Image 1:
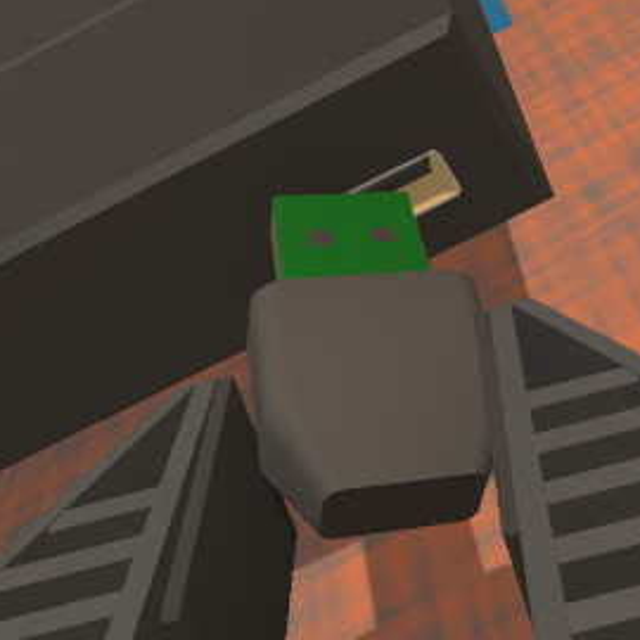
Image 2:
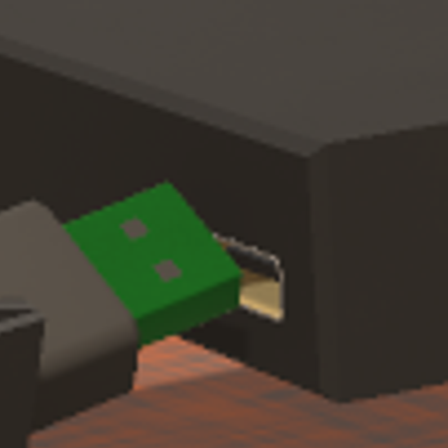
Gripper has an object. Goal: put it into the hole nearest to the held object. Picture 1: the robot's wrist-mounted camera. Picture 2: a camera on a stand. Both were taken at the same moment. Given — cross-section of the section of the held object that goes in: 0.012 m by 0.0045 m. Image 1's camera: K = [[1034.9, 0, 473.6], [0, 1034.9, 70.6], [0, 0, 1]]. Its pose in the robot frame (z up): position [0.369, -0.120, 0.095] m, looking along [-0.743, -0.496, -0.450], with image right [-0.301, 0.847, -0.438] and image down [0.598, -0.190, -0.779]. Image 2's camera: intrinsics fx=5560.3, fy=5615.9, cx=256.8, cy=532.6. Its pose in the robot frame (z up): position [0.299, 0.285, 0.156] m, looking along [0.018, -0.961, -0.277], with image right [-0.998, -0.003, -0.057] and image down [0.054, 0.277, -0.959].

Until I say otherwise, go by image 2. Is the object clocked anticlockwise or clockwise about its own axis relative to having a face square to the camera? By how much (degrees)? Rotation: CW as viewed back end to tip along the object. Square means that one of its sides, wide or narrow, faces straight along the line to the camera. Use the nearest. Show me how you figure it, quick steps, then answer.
Across its tip, its midline runs from (167, 197) to (242, 291)
Square to the camera, that would run from (178, 178) to (231, 309)
So it's rolled about 36° anticlockwise
Final answer: 36° anticlockwise
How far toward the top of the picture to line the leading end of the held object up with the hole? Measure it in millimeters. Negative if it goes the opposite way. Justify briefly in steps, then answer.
Tip at (205, 244), hole at (244, 276)
Gap along the axis ≈ 1.7 mm
Pushed straight in, it lands at (222, 240)
Its miss has a component of 39.5 px toward the top of the picture
Scale that way ≈ 11.84 px/mm
Offset = 39.5 / 11.84 = 3.3 mm
Final answer: -3.3
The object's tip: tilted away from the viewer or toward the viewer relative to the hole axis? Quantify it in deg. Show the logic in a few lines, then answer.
If it were straight, the object would be seen about 64° from end-on
It's seen about 65° from end-on
Its back end leans 65 - 64 = 1° away from the viewer, so its tip points toward the viewer
Final answer: 1° toward
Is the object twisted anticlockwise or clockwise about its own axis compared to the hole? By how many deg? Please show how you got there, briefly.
Across its tip, its midline runs from (167, 197) to (242, 291)
Matched to the hole, that would run from (170, 232) to (240, 255)
So it's rolled about 34° clockwise
Final answer: 34° clockwise
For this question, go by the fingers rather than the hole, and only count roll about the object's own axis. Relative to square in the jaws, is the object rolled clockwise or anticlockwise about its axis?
Clockwise
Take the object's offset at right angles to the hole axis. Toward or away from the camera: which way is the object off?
Away from the camera
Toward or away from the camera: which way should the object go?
Toward the camera
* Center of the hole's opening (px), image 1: (387, 202)
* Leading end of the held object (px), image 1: (339, 211)
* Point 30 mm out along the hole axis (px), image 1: (417, 450)
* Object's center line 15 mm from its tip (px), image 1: (367, 339)
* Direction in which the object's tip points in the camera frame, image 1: [-0.25, -0.56, 0.79]
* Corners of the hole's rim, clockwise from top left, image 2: (209, 235), (278, 261), (281, 319), (212, 292)
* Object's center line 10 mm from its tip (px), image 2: (105, 285)
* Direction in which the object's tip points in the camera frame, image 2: [0.84, -0.37, 0.41]
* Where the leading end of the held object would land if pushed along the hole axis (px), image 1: (338, 200)
